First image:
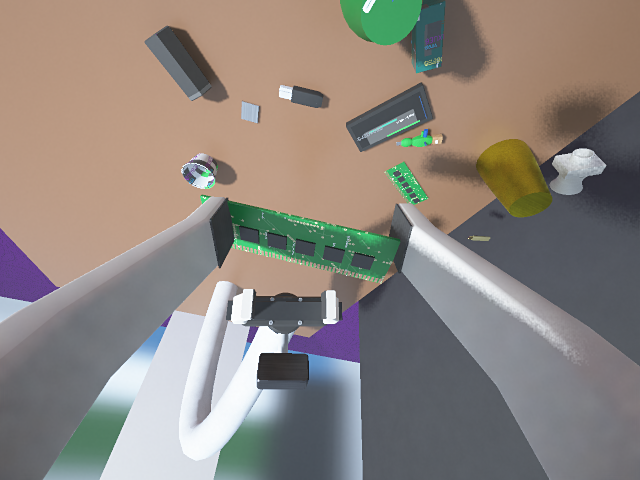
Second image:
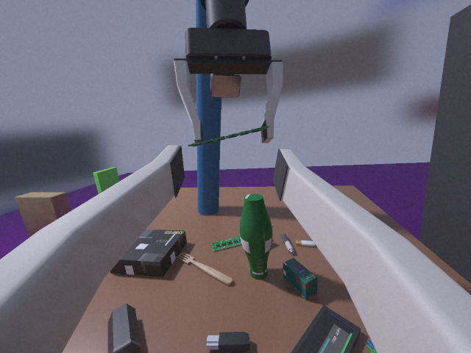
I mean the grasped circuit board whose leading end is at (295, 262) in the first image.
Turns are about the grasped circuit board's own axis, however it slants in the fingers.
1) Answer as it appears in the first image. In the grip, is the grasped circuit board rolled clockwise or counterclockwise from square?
clockwise
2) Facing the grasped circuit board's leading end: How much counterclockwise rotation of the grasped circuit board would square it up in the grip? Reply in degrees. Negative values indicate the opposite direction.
-11
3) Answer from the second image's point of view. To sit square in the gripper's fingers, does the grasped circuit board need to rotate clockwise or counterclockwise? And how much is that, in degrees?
clockwise, 11°
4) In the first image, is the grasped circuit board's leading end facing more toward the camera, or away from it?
away
